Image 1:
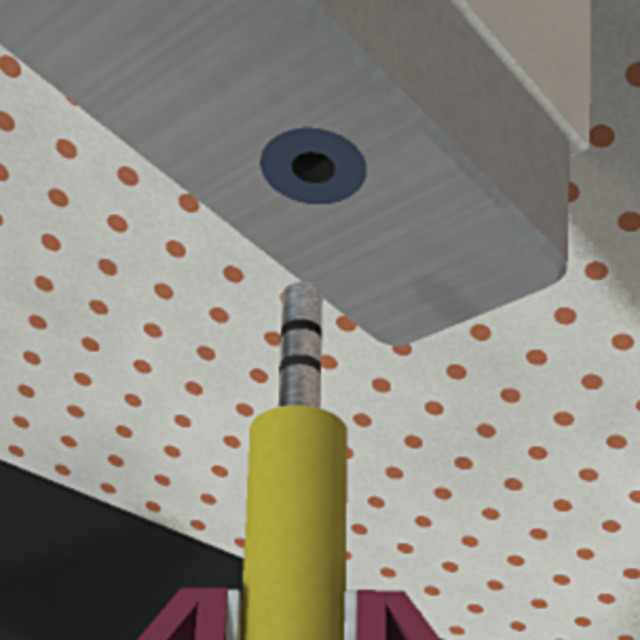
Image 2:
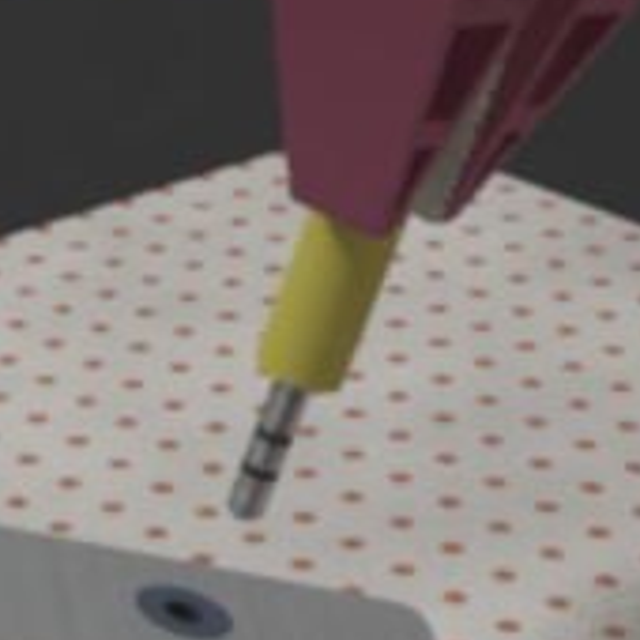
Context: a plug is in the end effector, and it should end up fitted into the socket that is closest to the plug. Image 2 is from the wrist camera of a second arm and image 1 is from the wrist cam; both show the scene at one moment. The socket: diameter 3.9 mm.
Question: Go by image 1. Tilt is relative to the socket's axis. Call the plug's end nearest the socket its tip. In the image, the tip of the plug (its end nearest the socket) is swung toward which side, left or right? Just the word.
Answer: left
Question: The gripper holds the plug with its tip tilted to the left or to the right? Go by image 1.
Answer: The tip is tilted to the left.
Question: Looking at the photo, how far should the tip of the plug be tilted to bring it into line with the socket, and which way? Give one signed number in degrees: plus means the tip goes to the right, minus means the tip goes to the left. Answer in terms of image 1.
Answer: 4°
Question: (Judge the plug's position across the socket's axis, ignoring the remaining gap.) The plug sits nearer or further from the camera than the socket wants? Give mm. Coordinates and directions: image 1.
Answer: Further, 2.2 mm.
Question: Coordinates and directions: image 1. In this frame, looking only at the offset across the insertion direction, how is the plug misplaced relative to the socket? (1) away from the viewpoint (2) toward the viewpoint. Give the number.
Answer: 1
